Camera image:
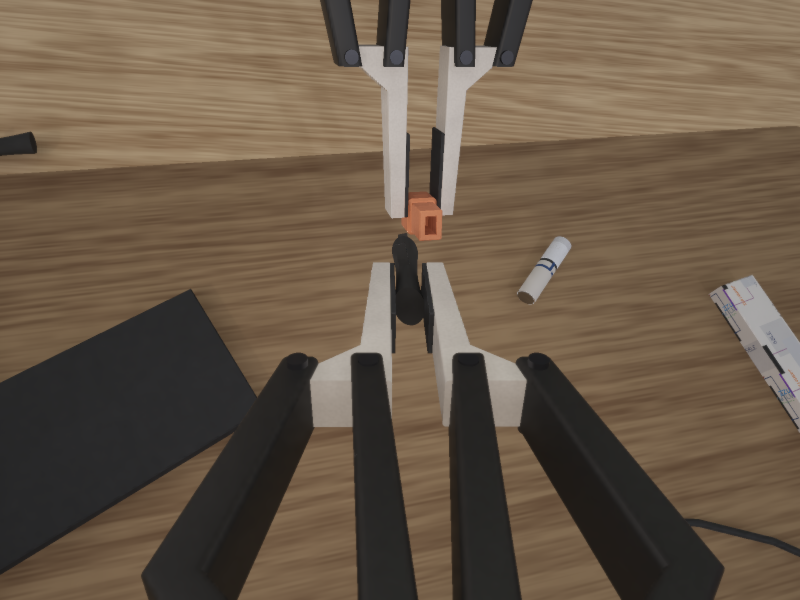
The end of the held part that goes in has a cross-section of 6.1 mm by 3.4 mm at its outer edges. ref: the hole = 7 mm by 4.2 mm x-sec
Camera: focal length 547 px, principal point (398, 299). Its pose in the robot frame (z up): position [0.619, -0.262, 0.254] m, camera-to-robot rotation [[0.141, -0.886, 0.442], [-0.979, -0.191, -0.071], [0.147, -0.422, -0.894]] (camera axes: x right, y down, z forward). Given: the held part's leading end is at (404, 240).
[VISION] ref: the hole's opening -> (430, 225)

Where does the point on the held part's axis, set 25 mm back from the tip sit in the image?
(406, 269)

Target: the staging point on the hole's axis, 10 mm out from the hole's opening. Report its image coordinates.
(438, 234)

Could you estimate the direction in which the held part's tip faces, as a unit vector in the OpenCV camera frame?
[-0.02, -0.47, 0.88]

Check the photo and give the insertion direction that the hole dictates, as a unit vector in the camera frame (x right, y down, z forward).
[-0.22, -0.41, 0.89]

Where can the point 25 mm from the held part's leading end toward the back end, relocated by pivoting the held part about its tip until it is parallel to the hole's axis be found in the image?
(421, 264)

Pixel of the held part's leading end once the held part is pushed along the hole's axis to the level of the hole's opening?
(403, 240)

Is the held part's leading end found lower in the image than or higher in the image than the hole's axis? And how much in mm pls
4.9 mm lower

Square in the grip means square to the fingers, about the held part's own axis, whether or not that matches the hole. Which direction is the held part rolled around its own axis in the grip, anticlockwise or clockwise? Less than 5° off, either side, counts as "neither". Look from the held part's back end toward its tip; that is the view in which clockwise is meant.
Anticlockwise

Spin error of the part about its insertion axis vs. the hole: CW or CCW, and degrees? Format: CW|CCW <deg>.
CCW 13

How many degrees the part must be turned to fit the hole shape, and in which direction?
13° clockwise

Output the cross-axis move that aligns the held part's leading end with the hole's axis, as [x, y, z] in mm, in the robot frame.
[6.2, -8.8, 3.8]

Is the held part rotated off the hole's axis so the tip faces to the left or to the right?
Right

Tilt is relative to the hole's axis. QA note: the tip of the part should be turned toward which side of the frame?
Left

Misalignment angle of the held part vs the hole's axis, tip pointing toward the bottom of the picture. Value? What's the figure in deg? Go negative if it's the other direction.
-3

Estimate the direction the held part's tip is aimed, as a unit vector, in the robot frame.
[0.80, 0.05, -0.59]

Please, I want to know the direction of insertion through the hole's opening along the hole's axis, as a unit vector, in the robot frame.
[0.72, 0.23, -0.65]

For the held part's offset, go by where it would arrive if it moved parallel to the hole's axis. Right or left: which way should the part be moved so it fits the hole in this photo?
right
